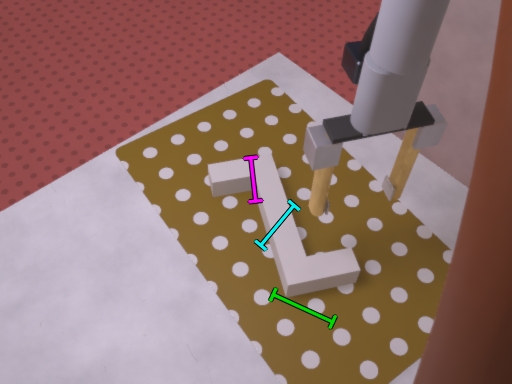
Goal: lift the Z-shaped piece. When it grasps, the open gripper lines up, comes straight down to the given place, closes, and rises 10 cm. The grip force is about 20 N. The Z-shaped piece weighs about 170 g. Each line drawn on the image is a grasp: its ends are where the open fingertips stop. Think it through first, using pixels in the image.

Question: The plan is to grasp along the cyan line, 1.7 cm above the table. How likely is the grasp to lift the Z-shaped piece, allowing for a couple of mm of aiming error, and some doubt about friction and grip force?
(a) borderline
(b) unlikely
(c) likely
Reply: Open fingertips: (260, 245) and (294, 205)
Way in: clear.
The fingers overlap it by 1.1 cm from their tips.
Width at the pads: 5.0 cm
Once gripped, the pads press on it about 5° from head-on.
Weight: about 170 g
Center of mass: (278, 220), 0.4 cm horizontally from the middle of where it's gripped
The pads can hold that.
Answer: c
